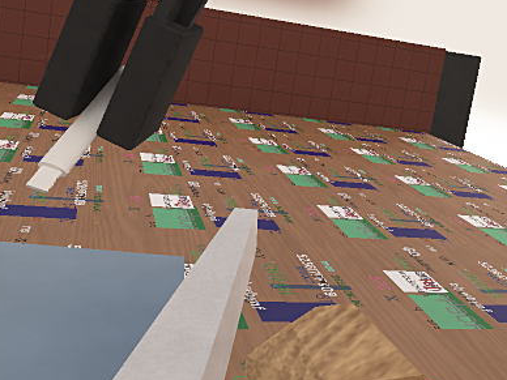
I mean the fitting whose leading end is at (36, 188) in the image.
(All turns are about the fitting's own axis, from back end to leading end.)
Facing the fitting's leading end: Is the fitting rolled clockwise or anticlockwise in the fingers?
Anticlockwise
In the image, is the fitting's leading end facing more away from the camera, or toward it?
Toward
